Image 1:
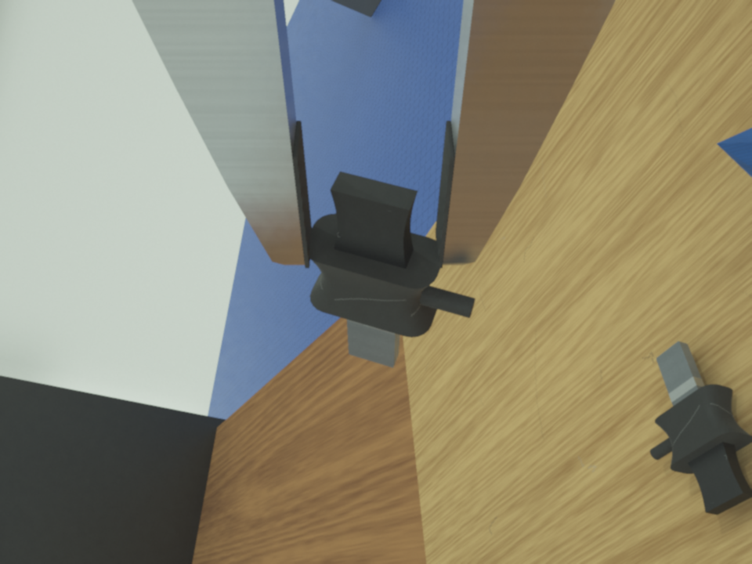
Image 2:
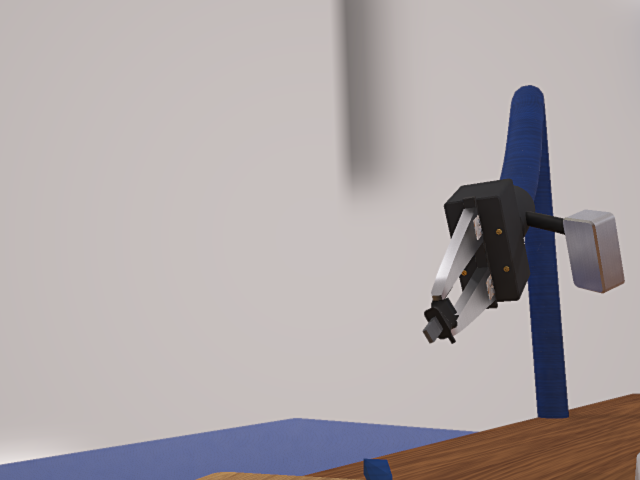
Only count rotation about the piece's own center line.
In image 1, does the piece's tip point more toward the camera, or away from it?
away
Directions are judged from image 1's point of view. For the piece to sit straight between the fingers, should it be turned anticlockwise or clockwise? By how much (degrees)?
19 degrees anticlockwise
